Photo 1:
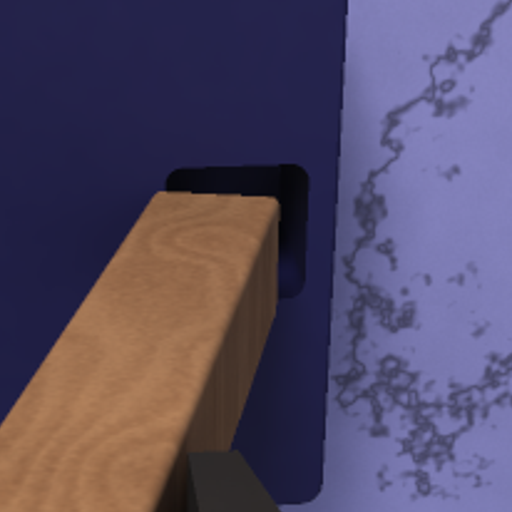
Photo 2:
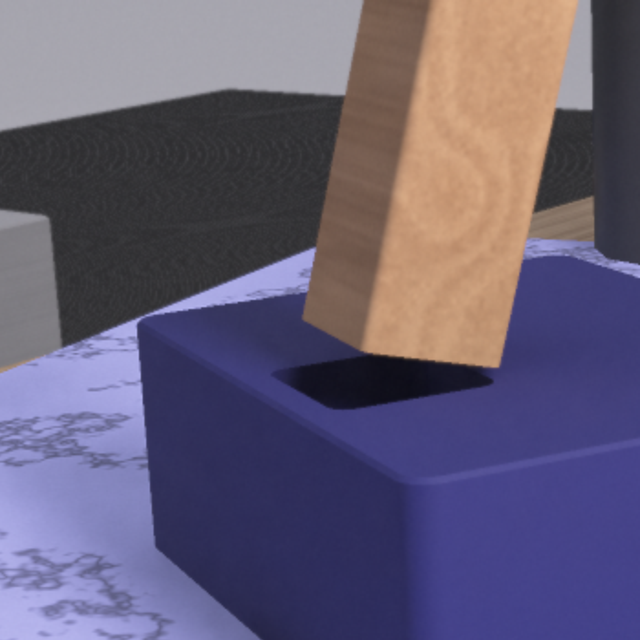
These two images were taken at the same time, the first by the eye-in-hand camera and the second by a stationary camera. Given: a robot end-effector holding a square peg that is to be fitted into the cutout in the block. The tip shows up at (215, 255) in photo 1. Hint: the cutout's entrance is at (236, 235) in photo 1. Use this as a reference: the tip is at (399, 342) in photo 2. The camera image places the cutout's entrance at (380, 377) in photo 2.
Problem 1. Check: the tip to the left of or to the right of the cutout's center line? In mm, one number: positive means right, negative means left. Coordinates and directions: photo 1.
-5
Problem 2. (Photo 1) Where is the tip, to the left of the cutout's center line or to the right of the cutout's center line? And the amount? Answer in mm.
5 mm left
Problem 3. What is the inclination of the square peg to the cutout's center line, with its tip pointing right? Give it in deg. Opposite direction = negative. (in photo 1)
14
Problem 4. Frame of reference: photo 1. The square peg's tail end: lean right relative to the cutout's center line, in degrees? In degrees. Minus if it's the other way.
-14
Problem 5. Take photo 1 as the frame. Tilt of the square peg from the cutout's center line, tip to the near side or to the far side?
far side
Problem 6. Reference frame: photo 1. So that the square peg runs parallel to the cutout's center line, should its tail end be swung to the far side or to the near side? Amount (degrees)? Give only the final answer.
5 deg to the far side
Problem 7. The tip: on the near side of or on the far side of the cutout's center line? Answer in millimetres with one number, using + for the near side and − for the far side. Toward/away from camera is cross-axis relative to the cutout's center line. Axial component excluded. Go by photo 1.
-1
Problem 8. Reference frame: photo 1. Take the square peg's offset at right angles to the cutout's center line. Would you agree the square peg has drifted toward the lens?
No
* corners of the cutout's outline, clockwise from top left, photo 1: (164, 168), (309, 163), (304, 298), (166, 303)
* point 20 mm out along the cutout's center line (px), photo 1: (248, 278)
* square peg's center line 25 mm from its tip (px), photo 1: (188, 310)
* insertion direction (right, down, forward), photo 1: [-0.05, -0.51, 0.86]
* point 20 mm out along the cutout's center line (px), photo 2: (374, 237)
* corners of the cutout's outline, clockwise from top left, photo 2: (264, 372), (420, 346), (502, 383), (336, 412)
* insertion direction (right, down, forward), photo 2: [0.05, 0.95, 0.31]
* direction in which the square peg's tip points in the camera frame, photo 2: [-0.19, 0.96, 0.23]
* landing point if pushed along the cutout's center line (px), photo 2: (400, 370)
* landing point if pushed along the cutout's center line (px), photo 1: (213, 247)
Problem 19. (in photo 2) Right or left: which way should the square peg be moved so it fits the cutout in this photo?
left
